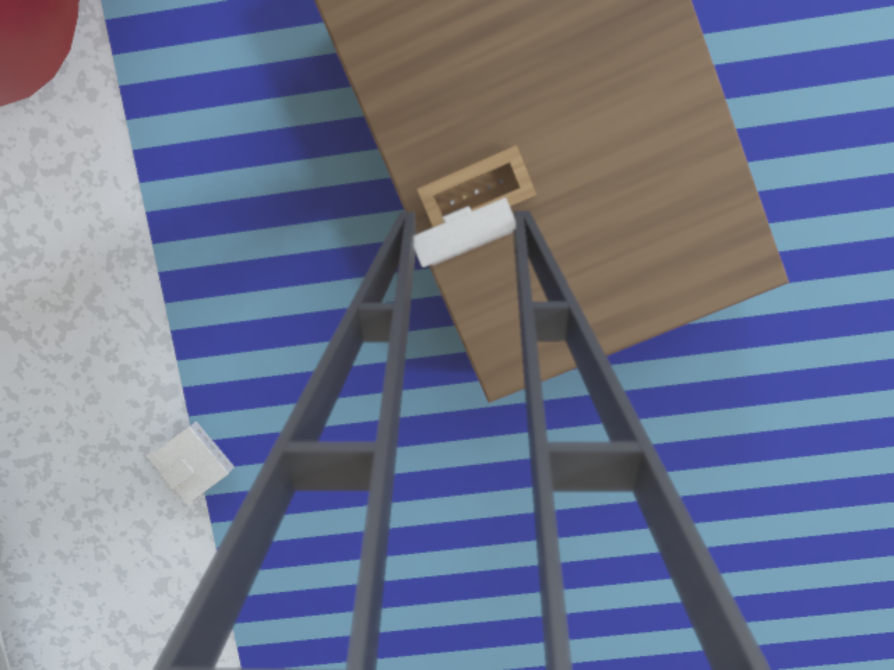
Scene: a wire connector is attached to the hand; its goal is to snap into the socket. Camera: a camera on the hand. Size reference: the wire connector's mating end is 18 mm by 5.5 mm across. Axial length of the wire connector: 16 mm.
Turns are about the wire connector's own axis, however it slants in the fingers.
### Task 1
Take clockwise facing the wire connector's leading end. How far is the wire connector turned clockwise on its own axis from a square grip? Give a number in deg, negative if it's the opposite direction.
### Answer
22
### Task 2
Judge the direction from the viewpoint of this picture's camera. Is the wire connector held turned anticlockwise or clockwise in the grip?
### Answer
anticlockwise
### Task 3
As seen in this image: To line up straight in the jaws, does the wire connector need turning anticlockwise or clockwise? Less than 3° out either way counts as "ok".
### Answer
clockwise
